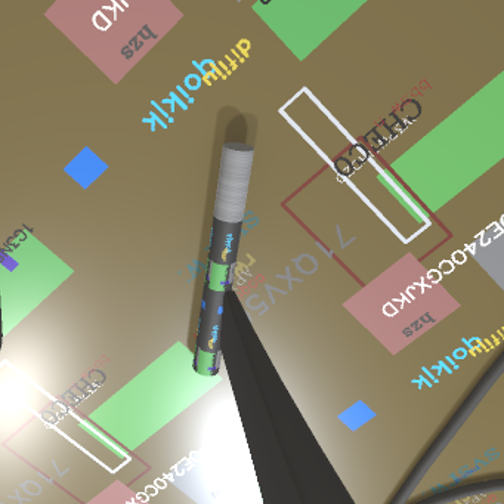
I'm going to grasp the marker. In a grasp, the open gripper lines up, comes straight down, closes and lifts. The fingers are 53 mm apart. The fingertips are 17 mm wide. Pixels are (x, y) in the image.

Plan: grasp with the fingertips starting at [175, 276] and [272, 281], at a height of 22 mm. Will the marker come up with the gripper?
No.
